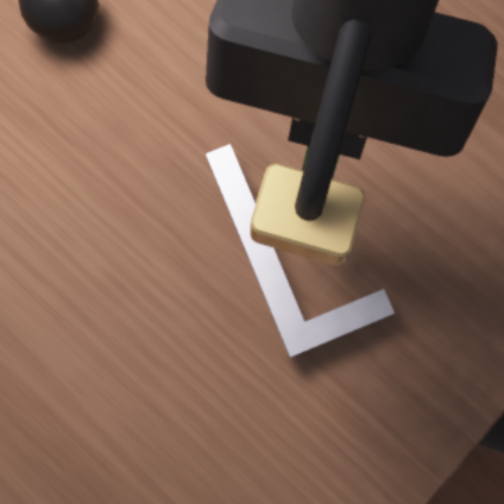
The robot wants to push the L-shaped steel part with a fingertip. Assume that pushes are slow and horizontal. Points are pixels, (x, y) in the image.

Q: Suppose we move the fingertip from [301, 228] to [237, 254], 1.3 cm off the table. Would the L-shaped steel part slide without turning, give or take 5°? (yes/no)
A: no
